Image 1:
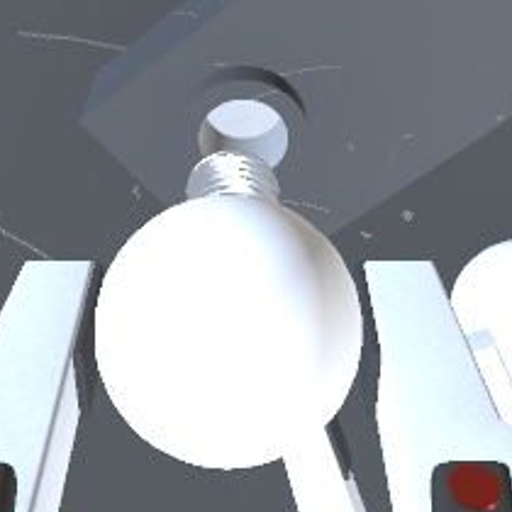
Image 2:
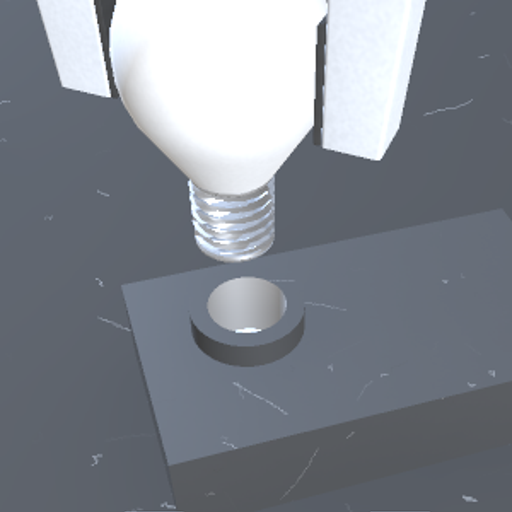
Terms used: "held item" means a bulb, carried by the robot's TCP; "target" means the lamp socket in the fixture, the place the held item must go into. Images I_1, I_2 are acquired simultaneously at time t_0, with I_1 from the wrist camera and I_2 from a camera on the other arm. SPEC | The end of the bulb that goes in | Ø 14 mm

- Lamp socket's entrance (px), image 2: (247, 304)
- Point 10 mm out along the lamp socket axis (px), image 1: (243, 170)
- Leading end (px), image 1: (232, 187)
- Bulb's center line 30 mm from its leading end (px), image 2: (225, 70)
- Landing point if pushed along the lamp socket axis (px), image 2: (238, 302)
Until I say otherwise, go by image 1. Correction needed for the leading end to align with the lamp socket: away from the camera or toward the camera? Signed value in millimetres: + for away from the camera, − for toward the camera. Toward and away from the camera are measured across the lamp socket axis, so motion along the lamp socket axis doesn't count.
0
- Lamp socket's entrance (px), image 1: (243, 139)
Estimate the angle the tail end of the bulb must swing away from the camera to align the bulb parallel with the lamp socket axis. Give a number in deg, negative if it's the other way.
1
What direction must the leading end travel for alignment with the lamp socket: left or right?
Right
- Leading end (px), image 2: (235, 238)
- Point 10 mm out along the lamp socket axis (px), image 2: (244, 262)
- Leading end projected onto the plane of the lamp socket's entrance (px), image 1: (233, 140)
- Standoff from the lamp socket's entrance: 15 mm
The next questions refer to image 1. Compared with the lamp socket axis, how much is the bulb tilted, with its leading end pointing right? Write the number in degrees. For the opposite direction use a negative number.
0
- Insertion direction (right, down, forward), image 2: [-0.01, 0.63, 0.78]
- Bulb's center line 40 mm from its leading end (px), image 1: (227, 373)
